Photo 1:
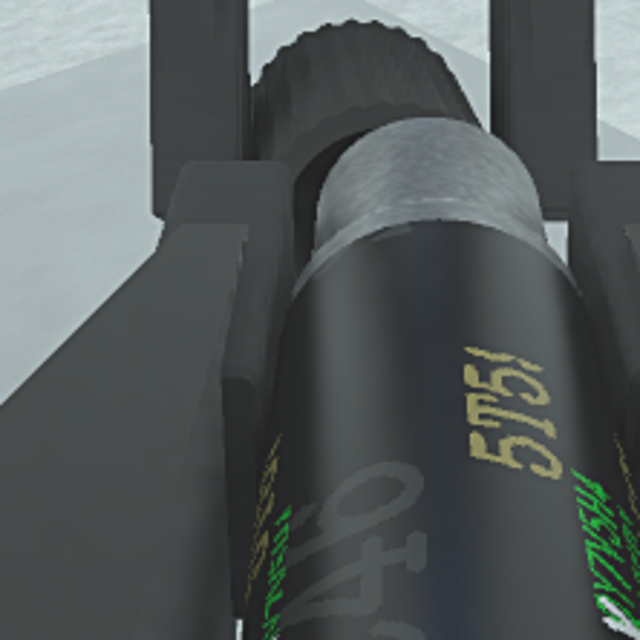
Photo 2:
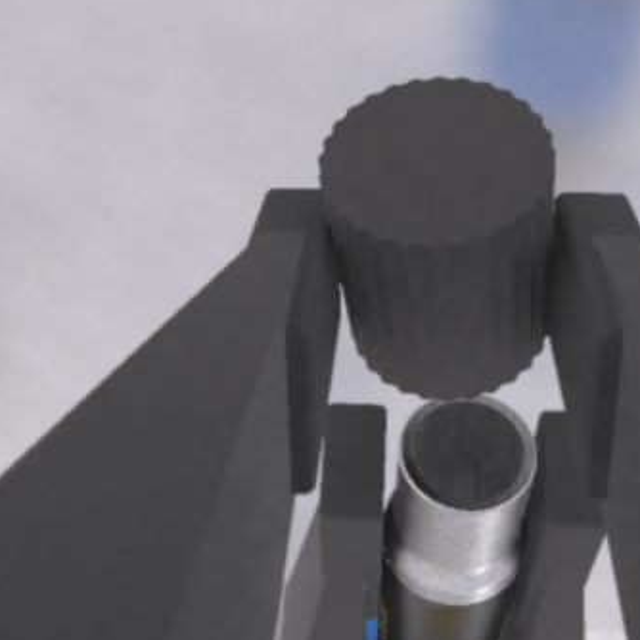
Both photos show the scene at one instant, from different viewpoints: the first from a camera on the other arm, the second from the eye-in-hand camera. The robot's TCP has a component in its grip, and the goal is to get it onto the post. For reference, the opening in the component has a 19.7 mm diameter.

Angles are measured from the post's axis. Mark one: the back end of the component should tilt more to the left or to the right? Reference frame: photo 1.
right

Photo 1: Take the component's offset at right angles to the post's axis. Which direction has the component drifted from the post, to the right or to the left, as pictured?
It has drifted to the left.

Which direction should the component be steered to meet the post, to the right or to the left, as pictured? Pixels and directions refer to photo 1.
It should be steered to the right.

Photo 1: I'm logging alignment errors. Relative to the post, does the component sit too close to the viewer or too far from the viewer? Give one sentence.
It sits too far from the viewer.

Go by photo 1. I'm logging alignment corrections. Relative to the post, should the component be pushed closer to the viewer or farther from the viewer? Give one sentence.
It should be pushed closer to the viewer.

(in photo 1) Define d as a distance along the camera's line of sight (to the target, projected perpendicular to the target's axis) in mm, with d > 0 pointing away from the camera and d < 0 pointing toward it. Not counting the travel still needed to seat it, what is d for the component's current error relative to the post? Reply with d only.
8.1
